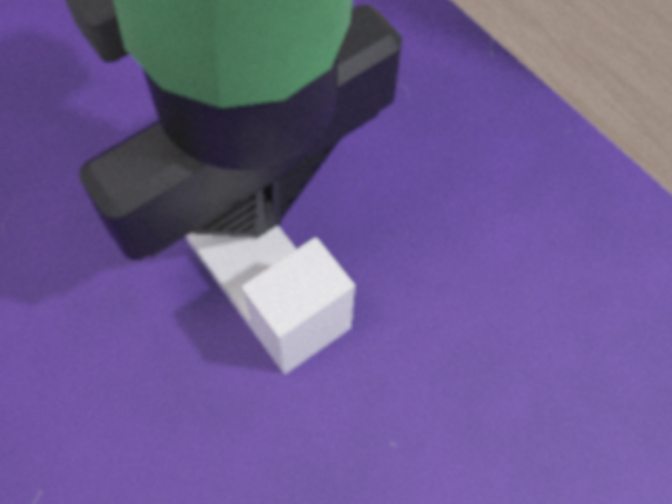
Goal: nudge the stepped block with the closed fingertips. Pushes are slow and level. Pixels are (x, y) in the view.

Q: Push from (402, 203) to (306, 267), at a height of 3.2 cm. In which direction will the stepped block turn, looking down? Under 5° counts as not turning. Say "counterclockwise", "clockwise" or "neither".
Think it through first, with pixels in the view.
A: In the view, it goes mostly left.
The center of mass is at (284, 292). Projected to the push's height, it's at (283, 282).
The push's line passes through the center of mass.
Pushing left, through the center of mass, slides it with almost no turn.
Answer: neither
